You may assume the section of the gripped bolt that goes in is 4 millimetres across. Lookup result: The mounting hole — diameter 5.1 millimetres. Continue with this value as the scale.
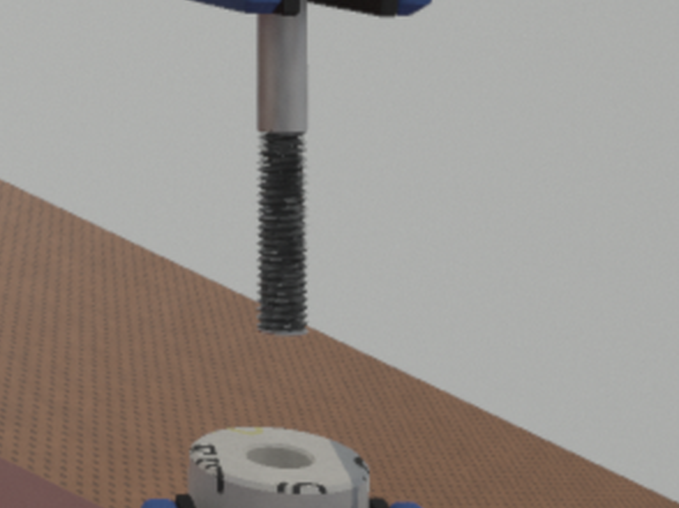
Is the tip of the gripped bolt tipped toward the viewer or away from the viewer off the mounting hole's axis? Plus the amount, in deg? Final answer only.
Toward, 6°

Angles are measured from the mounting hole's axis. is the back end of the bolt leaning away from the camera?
yes

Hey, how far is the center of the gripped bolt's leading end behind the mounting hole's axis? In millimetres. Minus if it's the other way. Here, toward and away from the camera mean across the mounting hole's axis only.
-1.2

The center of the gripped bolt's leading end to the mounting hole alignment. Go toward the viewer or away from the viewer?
Away

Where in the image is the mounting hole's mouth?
[278, 455]

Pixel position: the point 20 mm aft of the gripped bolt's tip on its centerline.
[282, 76]

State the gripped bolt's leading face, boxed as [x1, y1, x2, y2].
[256, 327, 308, 336]

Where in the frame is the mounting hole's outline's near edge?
[278, 466]

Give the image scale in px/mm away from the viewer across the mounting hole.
4.4

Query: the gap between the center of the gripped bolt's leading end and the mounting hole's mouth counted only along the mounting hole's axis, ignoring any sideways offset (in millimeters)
10.3 mm

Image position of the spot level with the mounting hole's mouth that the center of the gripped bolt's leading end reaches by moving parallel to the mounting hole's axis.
[276, 460]
